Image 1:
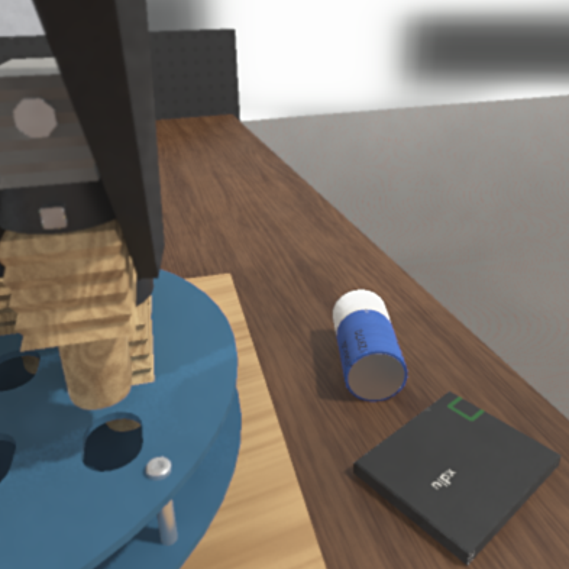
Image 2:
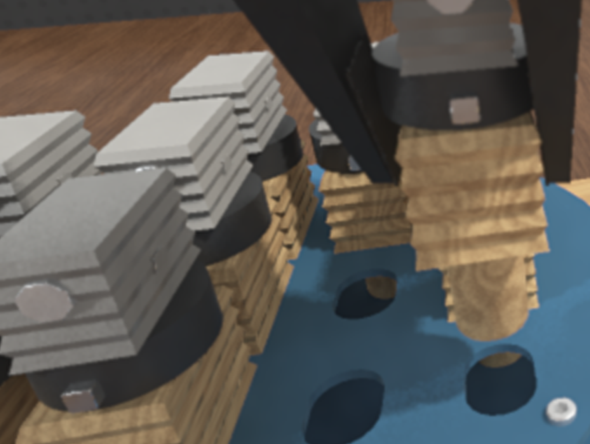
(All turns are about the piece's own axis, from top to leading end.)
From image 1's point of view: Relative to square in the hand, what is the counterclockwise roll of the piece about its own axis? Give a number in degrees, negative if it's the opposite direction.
14

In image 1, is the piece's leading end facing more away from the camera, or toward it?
away

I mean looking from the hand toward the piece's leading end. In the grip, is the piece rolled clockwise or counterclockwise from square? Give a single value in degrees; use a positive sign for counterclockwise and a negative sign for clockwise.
14
